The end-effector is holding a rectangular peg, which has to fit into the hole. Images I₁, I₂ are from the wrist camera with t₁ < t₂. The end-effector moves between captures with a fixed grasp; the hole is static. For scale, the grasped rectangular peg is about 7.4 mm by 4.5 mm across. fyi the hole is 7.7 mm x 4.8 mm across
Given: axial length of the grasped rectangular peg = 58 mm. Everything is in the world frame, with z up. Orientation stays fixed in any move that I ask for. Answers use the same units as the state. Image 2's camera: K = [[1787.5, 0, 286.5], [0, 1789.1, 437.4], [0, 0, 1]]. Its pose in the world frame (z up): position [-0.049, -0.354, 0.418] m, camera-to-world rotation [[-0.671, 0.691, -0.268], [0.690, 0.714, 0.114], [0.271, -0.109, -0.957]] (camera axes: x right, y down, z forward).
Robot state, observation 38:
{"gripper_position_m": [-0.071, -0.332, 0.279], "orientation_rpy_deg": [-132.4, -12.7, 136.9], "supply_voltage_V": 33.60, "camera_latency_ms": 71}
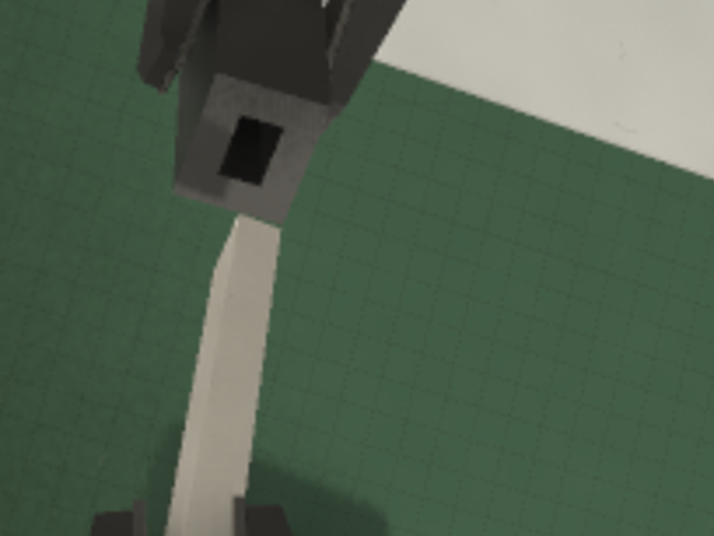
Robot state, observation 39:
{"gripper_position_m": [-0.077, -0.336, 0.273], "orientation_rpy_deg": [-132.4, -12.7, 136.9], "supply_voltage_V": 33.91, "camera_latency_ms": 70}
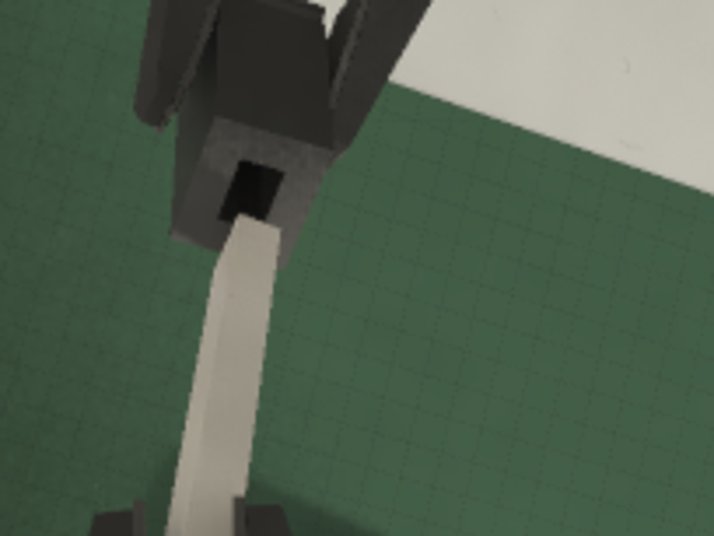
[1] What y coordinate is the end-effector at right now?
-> -0.336
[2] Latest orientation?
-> [-132.4, -12.7, 136.9]
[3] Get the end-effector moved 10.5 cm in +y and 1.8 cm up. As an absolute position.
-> [-0.077, -0.231, 0.291]
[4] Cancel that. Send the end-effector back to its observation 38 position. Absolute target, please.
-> [-0.071, -0.332, 0.279]
